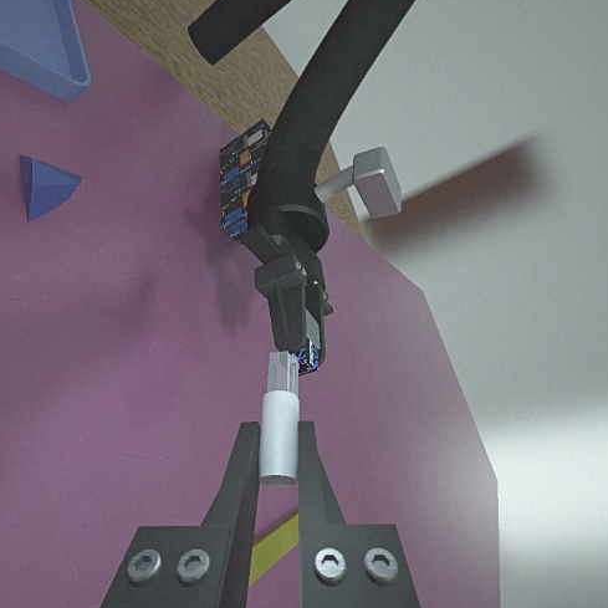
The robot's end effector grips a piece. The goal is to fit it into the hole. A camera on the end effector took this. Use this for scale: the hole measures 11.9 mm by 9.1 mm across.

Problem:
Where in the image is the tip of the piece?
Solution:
(282, 360)
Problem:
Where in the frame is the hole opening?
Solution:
(299, 367)
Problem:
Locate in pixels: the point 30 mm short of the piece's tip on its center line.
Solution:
(279, 445)
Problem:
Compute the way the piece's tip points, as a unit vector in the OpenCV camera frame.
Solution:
[0.02, -0.74, 0.67]
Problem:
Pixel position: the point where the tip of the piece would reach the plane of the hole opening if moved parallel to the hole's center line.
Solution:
(284, 276)
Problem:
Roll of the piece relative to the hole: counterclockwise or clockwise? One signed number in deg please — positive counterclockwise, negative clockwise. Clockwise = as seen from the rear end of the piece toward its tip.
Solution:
-17
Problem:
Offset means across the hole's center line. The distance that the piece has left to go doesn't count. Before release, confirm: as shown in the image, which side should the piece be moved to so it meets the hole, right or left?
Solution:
Right
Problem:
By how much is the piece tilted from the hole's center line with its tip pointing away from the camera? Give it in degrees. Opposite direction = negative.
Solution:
-2
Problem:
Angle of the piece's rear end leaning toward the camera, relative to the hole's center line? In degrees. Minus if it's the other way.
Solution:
-2
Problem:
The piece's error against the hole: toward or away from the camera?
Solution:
Toward
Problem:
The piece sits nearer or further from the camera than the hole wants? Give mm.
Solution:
Nearer, 74.5 mm.
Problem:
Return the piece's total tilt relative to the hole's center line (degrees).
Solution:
2°
